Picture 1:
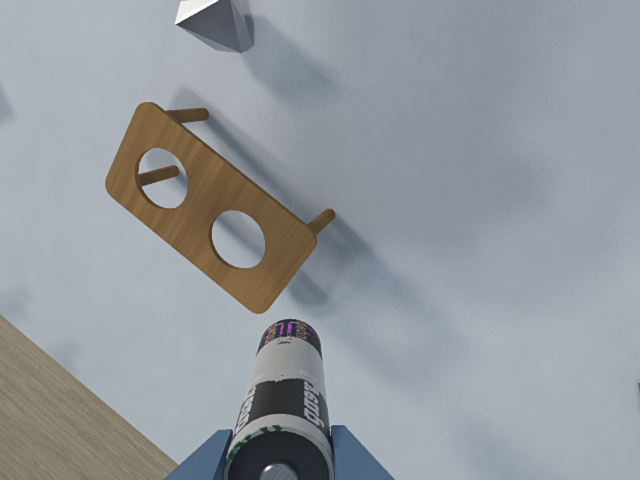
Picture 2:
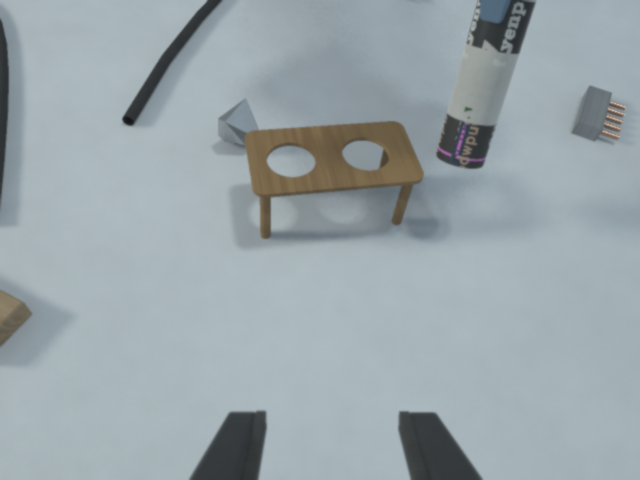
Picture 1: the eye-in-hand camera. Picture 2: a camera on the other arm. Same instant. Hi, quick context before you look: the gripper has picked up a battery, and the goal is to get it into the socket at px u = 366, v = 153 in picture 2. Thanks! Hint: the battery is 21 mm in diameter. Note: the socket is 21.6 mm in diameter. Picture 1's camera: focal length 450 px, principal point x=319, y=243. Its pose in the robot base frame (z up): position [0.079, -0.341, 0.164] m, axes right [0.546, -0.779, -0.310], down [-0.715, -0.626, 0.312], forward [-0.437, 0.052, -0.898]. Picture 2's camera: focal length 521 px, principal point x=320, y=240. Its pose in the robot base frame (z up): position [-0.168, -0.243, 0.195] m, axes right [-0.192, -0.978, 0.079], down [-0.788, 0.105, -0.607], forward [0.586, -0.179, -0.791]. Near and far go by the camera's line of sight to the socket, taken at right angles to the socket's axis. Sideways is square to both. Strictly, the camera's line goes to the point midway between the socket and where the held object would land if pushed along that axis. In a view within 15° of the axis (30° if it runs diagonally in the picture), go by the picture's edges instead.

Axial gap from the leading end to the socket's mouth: 6.6 mm
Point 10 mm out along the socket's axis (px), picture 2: x=369, y=136
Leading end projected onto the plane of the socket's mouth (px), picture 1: x=297, y=338
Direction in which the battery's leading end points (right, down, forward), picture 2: [-0.15, 0.86, 0.48]
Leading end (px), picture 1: x=290, y=348
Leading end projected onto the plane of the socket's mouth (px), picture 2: x=454, y=170
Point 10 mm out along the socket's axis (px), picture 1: x=221, y=250
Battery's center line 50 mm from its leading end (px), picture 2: x=494, y=40
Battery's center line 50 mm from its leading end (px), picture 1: x=283, y=423
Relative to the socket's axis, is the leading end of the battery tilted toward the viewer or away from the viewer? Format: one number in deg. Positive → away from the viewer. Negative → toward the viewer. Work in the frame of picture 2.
-23.3
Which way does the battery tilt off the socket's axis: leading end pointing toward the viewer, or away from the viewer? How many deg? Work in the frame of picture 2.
Toward, 23.3 degrees
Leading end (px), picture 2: x=459, y=160
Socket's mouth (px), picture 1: x=236, y=241
